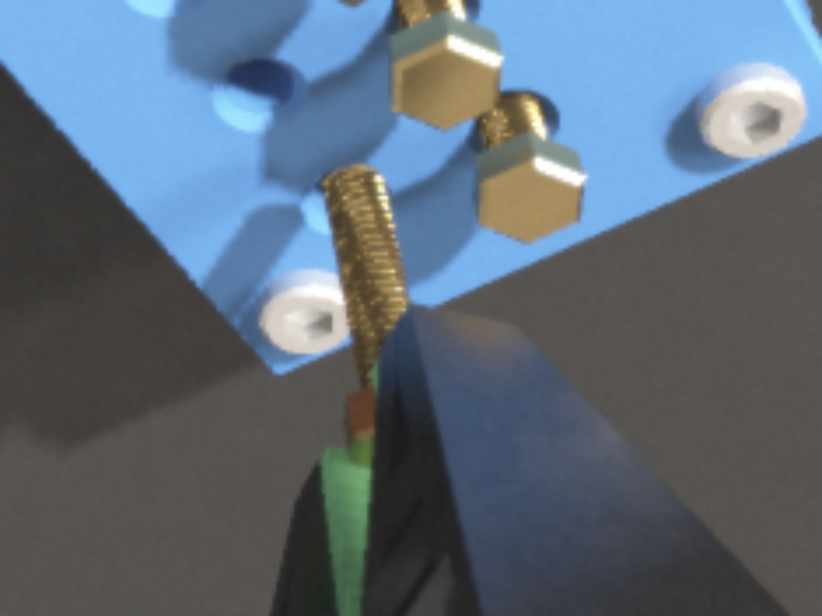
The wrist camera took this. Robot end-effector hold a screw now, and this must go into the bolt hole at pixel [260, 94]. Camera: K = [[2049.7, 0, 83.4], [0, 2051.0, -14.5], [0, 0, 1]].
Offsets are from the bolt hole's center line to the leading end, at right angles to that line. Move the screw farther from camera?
No
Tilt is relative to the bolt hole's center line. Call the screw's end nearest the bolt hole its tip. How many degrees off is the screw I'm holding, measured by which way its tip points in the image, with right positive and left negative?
-3°
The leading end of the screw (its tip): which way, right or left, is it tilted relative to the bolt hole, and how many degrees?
Left, 3°
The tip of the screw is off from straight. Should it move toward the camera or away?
away
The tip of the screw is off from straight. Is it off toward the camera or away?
toward
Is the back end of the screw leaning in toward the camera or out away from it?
away
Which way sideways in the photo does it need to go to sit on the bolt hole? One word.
left
